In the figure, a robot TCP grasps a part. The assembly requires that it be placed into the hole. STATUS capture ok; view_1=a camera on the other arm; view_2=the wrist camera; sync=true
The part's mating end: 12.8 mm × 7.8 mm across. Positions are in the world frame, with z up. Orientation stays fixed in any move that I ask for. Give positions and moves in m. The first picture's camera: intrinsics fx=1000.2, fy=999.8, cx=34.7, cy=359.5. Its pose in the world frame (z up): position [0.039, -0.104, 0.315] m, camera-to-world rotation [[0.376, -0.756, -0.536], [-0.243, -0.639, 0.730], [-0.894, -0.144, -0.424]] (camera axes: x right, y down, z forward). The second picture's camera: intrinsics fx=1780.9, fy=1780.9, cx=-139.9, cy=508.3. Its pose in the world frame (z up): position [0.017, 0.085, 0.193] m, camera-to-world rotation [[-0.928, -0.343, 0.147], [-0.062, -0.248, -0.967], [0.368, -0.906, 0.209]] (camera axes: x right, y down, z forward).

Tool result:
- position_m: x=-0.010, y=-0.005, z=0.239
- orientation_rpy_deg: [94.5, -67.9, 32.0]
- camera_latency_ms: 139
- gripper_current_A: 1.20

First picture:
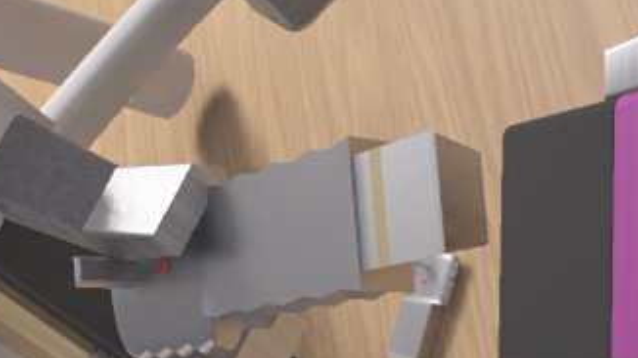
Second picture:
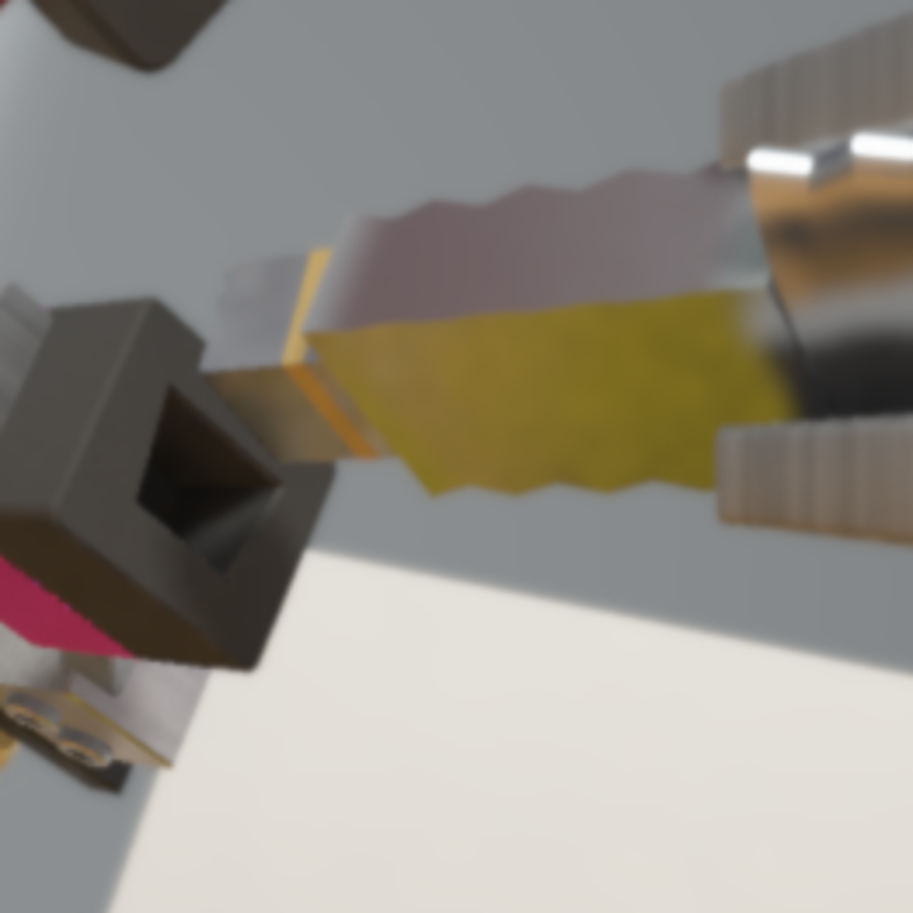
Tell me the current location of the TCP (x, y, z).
x=-0.010, y=-0.005, z=0.239

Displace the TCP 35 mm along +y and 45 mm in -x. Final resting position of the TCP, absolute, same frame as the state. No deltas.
x=-0.055, y=0.030, z=0.239

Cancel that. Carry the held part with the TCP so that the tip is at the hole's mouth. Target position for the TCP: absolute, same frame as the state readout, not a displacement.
x=-0.010, y=-0.015, z=0.233
